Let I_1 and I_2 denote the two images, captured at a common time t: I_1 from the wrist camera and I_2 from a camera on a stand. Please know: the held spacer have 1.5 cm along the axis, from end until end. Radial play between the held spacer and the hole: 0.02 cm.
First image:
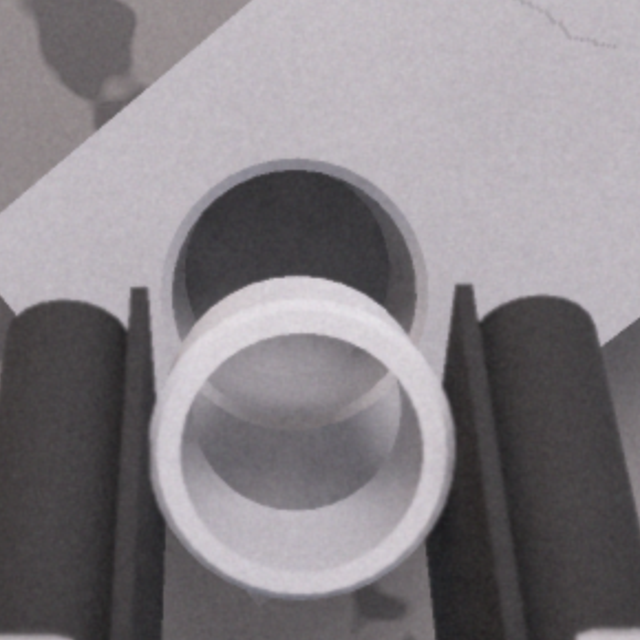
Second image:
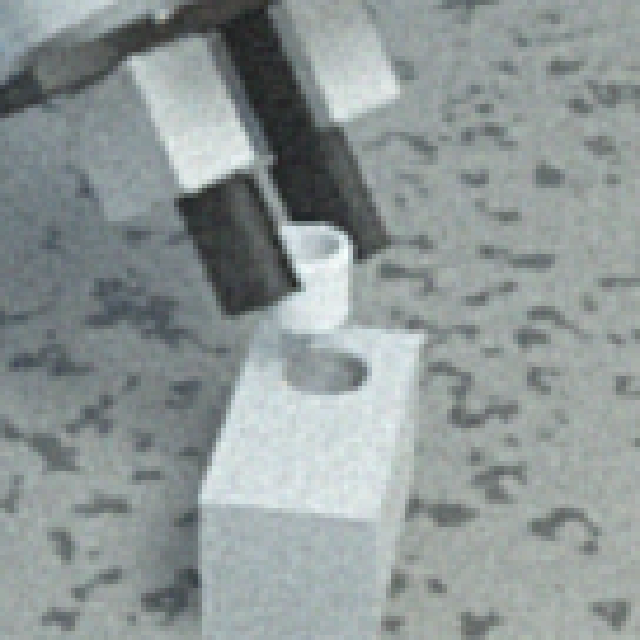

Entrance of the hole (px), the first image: (294, 297)
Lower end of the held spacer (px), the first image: (296, 409)
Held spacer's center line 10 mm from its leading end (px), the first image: (299, 439)
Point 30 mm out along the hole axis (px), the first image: (310, 350)
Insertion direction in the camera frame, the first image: [0.00, -0.26, 0.97]
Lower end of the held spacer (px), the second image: (306, 309)
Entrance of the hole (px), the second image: (325, 369)
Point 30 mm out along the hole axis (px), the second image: (327, 239)
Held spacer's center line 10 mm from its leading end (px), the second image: (306, 266)
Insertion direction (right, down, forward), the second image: [0.01, 0.78, 0.63]
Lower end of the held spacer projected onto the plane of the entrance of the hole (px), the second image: (305, 356)
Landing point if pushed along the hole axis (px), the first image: (291, 384)
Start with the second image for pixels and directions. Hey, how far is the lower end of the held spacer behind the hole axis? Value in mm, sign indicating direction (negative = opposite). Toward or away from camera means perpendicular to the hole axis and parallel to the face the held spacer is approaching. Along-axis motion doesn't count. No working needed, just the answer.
+5
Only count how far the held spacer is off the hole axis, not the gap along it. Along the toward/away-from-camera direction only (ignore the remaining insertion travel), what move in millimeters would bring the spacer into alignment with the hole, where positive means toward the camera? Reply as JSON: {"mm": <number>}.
{"mm": 5}
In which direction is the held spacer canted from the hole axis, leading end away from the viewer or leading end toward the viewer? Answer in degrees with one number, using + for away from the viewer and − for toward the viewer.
-1
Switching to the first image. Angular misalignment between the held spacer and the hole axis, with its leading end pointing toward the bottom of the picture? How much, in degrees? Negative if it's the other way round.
0
